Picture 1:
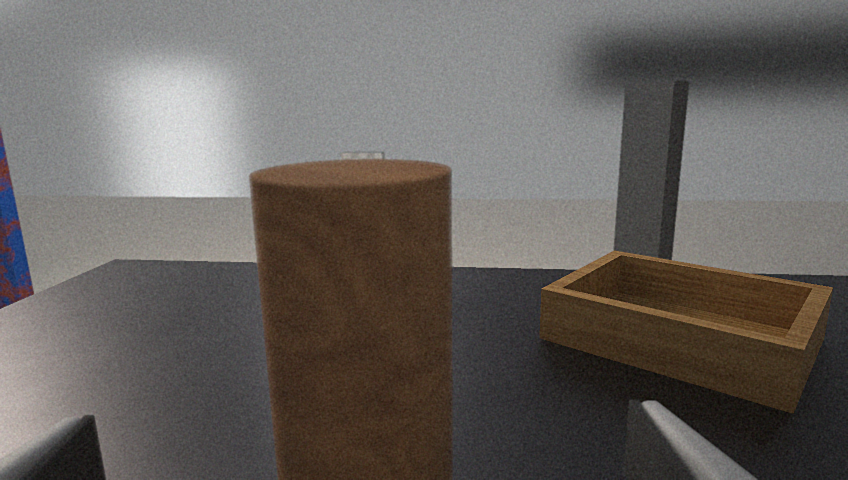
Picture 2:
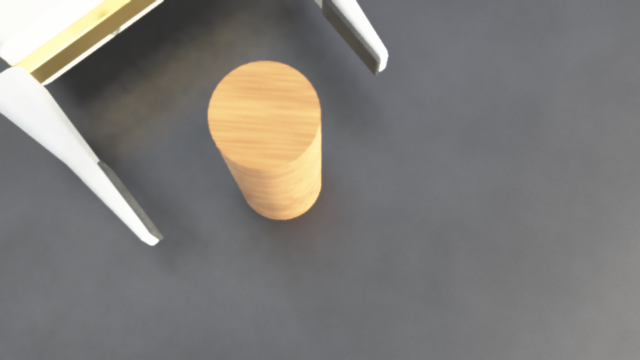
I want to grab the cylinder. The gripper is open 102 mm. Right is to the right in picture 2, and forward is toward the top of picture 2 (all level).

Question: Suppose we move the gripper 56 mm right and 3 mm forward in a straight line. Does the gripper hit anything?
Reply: Yes.
